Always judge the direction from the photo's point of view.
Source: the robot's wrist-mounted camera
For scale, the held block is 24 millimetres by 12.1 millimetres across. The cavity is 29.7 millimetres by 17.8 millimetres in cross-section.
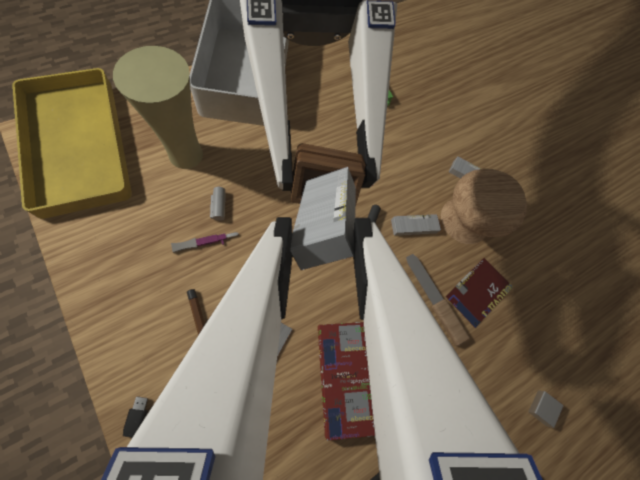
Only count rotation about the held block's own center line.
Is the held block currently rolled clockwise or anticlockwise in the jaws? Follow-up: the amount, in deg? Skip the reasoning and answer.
Anticlockwise, 22°
